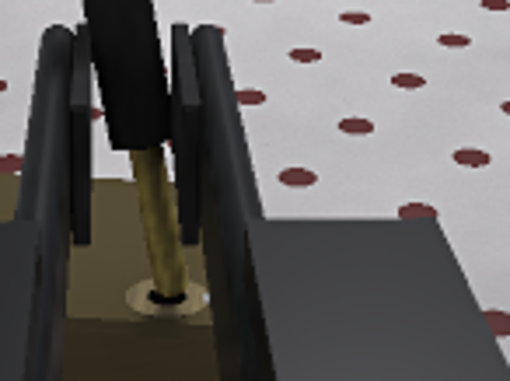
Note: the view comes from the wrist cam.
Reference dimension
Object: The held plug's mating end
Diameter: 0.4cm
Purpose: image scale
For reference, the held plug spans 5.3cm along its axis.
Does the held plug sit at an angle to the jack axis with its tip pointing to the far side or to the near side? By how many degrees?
near side, 11.0°

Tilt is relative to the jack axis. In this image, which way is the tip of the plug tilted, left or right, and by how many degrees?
Right, 11.1 degrees

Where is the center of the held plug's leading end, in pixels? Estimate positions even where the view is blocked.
(173, 292)

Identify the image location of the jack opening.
(167, 296)

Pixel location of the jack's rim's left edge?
(147, 296)

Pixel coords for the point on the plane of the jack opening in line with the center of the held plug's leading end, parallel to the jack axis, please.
(173, 307)

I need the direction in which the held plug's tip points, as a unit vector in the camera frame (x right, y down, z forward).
[0.19, 0.97, 0.12]

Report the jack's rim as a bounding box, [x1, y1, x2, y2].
[147, 287, 187, 306]

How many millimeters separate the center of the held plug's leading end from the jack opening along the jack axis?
2.0 mm

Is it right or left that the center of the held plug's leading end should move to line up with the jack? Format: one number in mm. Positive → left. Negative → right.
0.7

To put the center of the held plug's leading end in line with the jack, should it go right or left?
left

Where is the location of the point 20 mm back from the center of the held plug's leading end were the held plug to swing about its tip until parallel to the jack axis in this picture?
(174, 130)

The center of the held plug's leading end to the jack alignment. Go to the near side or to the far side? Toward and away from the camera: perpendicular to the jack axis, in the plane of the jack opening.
far side

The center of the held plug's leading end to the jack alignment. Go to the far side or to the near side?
far side
